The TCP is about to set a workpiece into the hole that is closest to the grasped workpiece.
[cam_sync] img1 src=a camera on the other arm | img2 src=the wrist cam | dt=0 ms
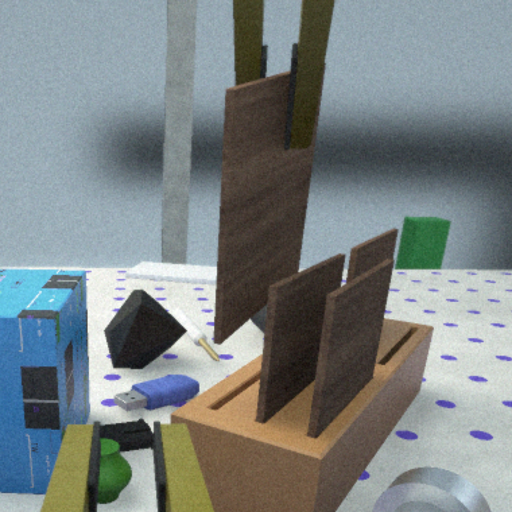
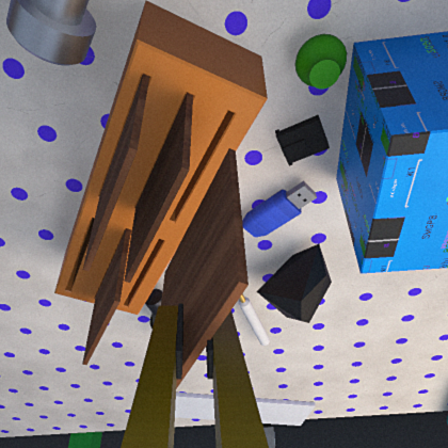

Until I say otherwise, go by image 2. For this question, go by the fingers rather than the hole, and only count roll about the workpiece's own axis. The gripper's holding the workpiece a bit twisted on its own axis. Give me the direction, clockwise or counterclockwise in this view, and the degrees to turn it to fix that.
Counterclockwise, 24°
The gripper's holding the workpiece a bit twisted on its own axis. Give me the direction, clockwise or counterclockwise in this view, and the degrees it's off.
Clockwise, 24°
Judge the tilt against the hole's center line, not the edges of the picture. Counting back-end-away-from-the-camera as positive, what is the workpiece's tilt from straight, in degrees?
-10 degrees
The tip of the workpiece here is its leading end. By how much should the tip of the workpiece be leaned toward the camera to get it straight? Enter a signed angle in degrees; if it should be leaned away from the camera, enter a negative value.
10°
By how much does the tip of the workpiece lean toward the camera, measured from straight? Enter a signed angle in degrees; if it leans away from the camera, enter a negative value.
-10°
